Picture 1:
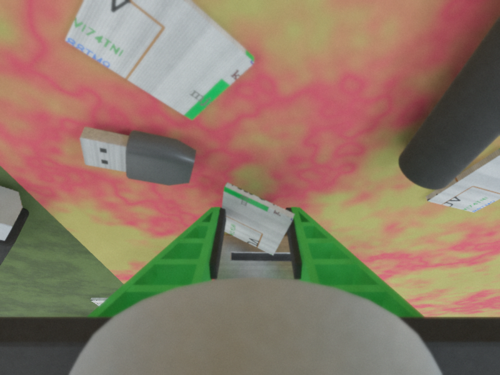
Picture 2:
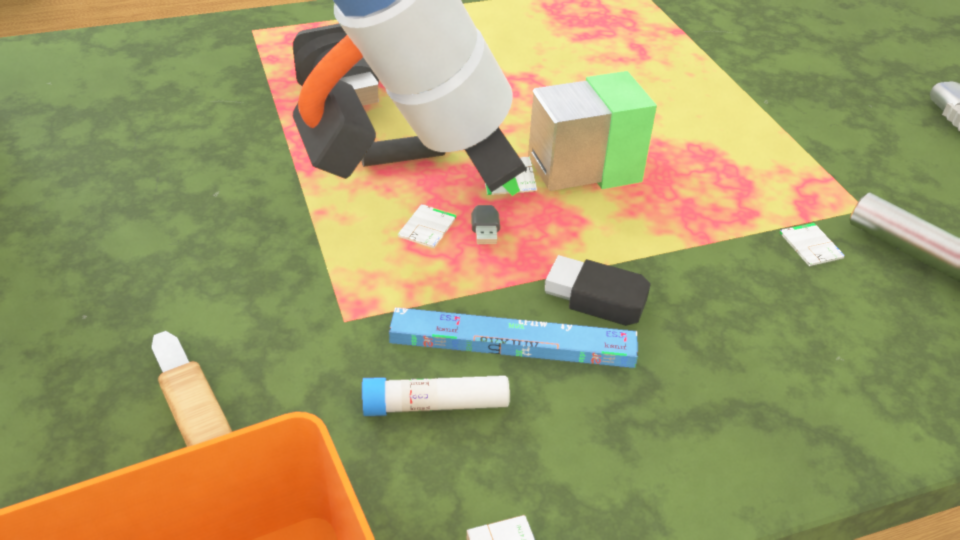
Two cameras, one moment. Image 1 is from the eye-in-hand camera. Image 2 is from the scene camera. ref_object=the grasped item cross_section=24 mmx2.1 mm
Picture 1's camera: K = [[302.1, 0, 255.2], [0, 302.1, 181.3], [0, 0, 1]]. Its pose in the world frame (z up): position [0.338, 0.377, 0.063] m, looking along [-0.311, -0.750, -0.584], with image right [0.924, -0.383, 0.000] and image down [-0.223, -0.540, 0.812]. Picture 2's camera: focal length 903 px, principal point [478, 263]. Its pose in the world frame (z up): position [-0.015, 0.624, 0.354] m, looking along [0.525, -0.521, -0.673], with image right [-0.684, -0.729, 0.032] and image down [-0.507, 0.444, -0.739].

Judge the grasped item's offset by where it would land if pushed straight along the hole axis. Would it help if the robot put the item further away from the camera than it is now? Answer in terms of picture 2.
Yes
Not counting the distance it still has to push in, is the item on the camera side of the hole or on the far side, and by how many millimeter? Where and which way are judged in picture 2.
On the camera side, 2.1 mm.
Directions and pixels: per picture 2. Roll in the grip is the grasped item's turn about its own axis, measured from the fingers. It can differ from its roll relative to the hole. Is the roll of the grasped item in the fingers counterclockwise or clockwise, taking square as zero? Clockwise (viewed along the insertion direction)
clockwise
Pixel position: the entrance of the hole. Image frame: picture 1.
[261, 256]
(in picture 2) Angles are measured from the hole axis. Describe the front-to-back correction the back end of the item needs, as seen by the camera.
Leaning toward the camera
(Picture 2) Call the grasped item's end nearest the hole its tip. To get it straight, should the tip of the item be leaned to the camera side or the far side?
Lean it 3.4° to the far side.
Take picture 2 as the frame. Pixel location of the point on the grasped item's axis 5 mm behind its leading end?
[525, 174]
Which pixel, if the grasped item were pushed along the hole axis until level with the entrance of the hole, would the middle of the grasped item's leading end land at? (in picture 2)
[541, 172]
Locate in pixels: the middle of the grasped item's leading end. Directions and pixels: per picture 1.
[247, 240]
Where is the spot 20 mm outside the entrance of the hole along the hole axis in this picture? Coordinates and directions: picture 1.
[265, 235]
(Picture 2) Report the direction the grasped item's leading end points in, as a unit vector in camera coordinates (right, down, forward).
[0.98, -0.10, 0.20]
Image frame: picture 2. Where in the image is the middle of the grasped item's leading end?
[533, 173]
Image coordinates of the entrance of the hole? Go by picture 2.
[539, 161]
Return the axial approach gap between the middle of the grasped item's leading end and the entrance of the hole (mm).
6.1 mm
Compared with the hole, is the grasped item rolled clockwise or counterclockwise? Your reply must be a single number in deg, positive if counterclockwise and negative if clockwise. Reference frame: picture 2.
-24.3
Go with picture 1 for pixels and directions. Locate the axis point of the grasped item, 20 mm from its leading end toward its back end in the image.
[254, 217]
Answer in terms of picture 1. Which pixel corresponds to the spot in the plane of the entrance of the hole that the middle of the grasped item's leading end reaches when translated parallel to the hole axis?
[246, 246]
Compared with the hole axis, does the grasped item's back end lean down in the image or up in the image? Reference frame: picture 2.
up
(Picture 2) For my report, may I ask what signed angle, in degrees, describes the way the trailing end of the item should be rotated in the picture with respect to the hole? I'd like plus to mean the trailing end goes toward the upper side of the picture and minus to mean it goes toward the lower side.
-5.0°
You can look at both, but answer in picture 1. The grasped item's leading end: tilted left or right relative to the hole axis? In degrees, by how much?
left, 6.0 degrees
